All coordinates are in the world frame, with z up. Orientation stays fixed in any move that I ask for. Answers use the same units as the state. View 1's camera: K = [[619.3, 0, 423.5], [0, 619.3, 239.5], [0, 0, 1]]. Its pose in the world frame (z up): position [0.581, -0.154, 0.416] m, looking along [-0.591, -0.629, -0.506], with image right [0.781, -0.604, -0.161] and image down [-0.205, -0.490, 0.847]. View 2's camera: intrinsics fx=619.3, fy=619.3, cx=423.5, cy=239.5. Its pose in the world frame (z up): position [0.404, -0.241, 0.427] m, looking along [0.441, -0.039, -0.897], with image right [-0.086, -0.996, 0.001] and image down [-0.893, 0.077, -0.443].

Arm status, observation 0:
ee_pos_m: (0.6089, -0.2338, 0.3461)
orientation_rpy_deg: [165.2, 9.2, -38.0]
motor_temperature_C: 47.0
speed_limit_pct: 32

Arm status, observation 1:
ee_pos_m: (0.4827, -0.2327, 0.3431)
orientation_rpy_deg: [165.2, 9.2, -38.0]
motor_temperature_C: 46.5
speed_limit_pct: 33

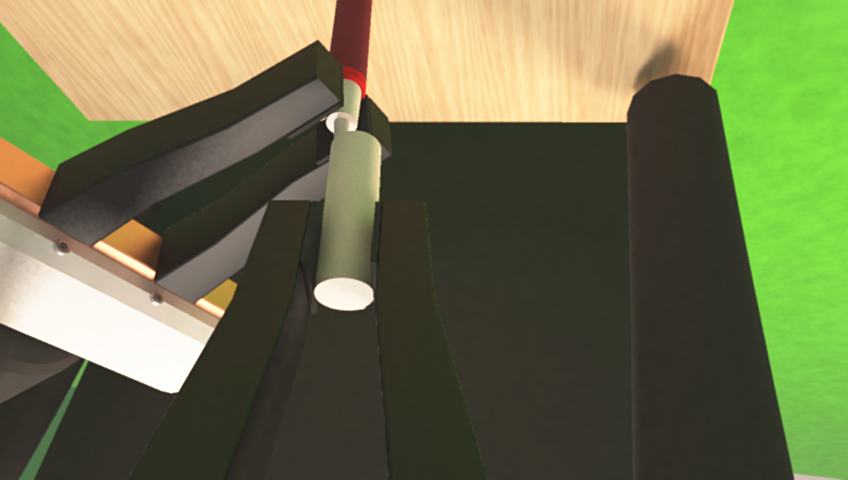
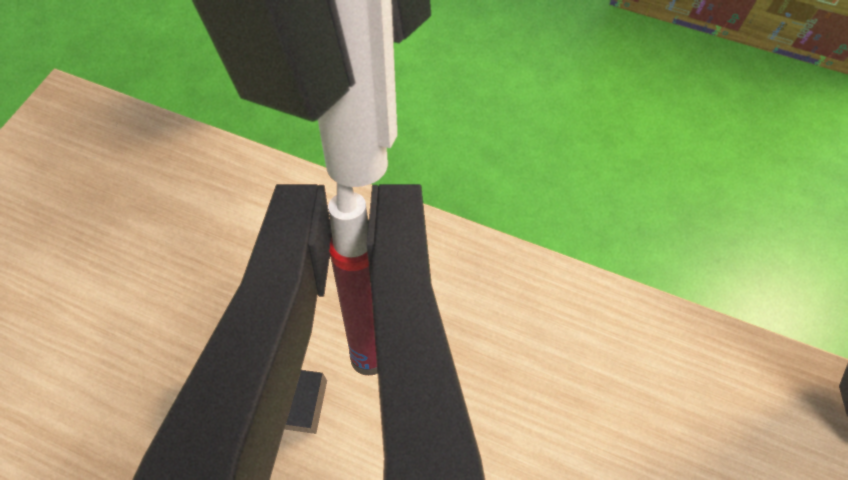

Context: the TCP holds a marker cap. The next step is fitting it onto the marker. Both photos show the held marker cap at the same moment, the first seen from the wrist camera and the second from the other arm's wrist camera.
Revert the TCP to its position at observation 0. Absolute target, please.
(0.6089, -0.2338, 0.3461)
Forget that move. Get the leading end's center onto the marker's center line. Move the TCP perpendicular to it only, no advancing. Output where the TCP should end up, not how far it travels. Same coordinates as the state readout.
(0.4796, -0.2297, 0.3438)
